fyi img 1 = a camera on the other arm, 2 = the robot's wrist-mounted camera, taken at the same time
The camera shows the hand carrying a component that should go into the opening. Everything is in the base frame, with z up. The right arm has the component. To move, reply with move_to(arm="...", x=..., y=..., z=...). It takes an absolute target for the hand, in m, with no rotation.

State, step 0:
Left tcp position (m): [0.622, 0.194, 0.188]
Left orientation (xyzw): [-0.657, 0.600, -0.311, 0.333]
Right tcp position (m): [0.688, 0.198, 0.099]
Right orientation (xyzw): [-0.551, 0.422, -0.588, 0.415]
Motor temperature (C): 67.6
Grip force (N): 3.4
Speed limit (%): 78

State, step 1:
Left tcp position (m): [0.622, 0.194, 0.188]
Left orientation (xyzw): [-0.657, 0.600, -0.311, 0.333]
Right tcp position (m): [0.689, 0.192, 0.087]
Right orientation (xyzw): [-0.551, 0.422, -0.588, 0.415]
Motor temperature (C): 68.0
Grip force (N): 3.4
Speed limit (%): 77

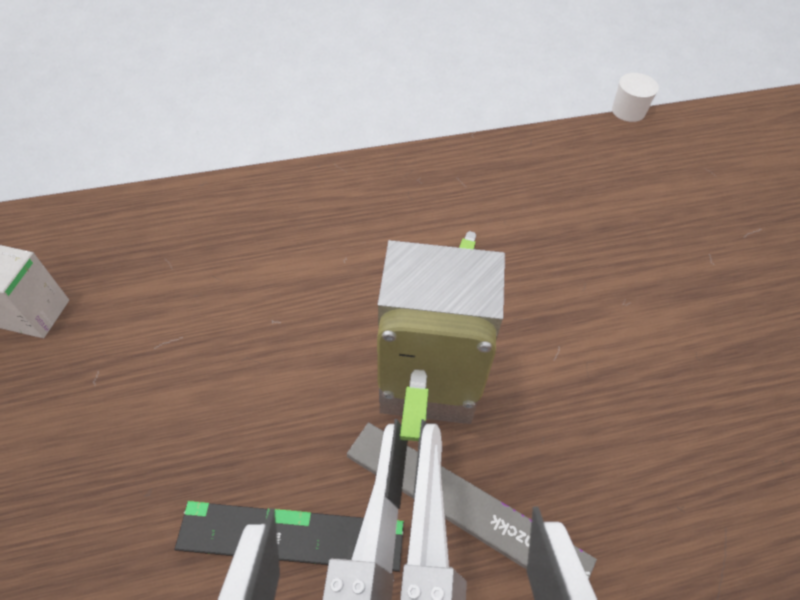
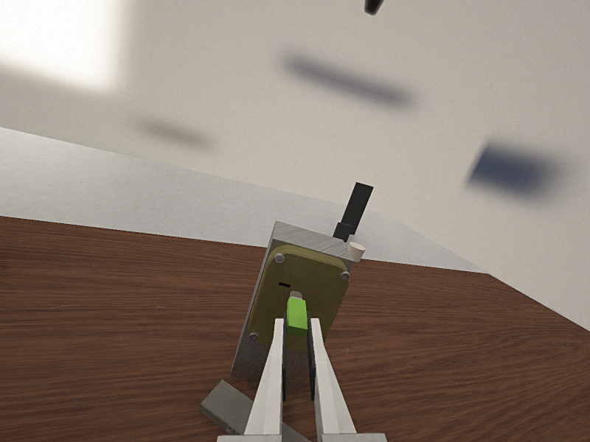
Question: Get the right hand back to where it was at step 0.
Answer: move_to(arm="right", x=0.688, y=0.198, z=0.099)
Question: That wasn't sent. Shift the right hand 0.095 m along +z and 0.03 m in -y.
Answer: move_to(arm="right", x=0.689, y=0.162, z=0.182)
